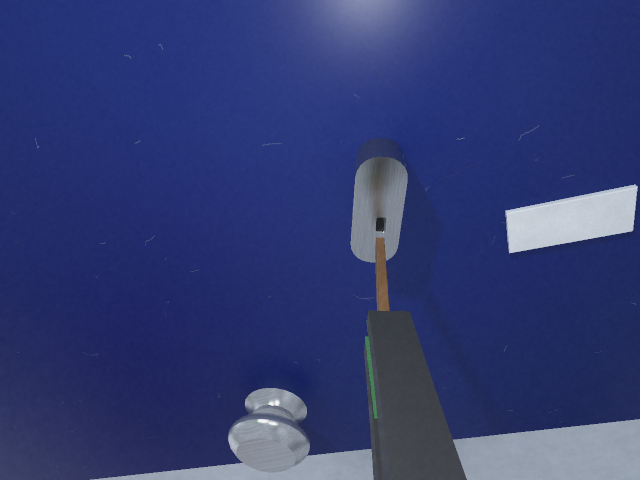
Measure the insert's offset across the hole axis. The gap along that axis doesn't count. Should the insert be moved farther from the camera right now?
No
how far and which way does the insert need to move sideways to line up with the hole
1.1 mm right
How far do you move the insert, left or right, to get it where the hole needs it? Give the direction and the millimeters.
1.1 mm right
